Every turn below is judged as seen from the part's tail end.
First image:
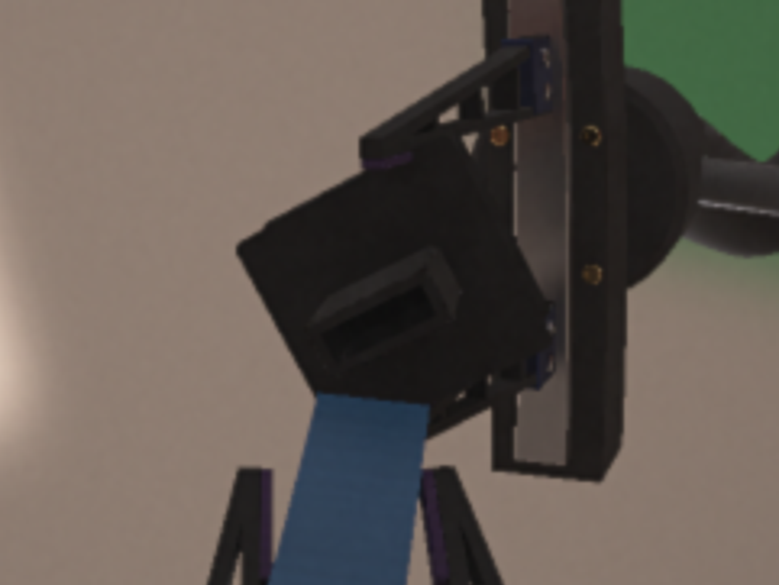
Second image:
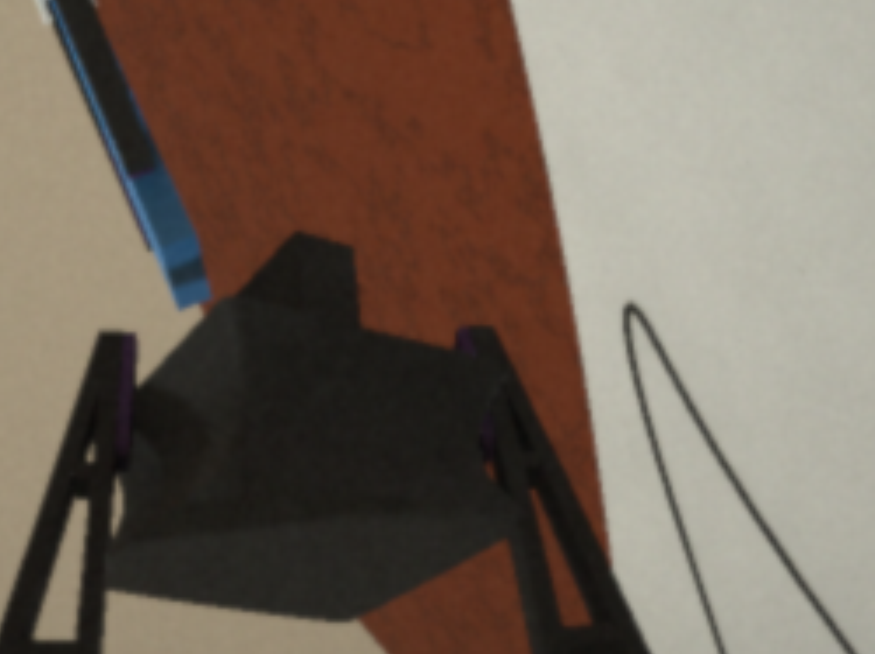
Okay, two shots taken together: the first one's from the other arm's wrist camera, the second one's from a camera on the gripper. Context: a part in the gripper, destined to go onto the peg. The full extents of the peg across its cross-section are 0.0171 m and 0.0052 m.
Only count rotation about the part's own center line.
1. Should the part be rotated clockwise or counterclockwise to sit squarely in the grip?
counterclockwise
